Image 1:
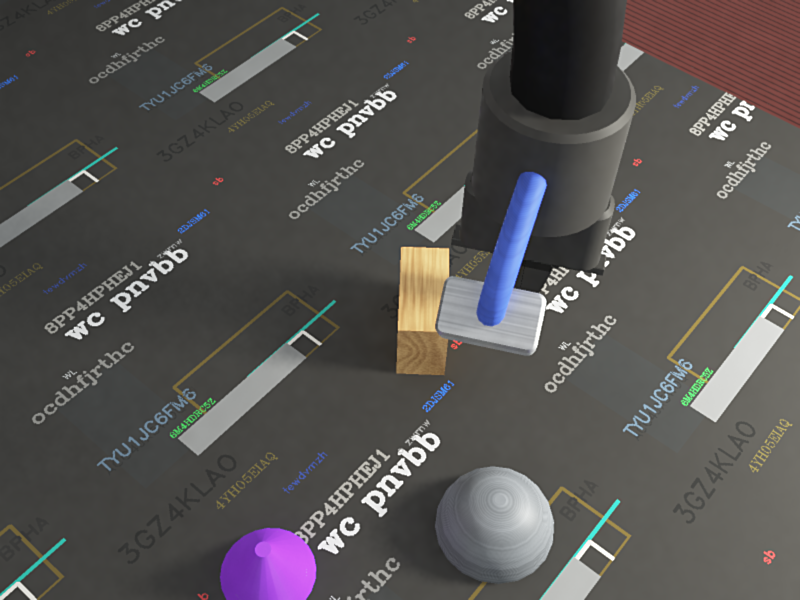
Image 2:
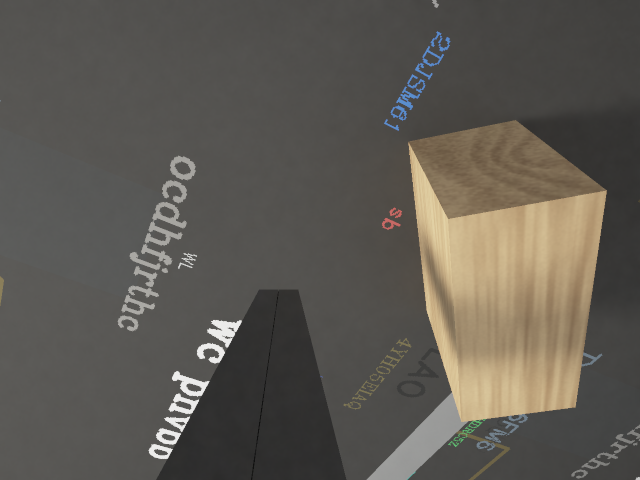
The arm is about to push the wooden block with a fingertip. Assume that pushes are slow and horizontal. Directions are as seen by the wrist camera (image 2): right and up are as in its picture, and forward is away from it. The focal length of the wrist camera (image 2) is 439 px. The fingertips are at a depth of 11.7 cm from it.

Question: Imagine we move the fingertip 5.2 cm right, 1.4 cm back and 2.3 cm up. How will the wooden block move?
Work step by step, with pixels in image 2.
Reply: The push goes from [280, 309] to [496, 219].
In image 2, it goes mostly right.
The center of mass is at [488, 269]. Projected to the push's height, it's at [502, 294].
The push's line passes above the center of mass.
Pushing right, above the center of mass, turns it clockwise.
Answer: It slides, and turns clockwise by about 30° (seen from above).
